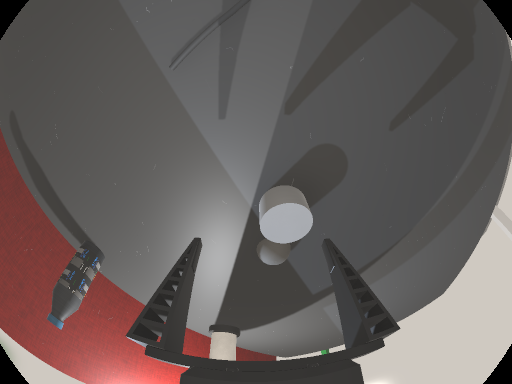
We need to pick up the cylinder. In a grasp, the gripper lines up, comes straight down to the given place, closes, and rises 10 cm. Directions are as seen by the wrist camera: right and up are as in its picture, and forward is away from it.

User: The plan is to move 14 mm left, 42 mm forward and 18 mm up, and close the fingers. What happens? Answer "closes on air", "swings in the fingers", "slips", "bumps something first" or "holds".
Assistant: bumps something first
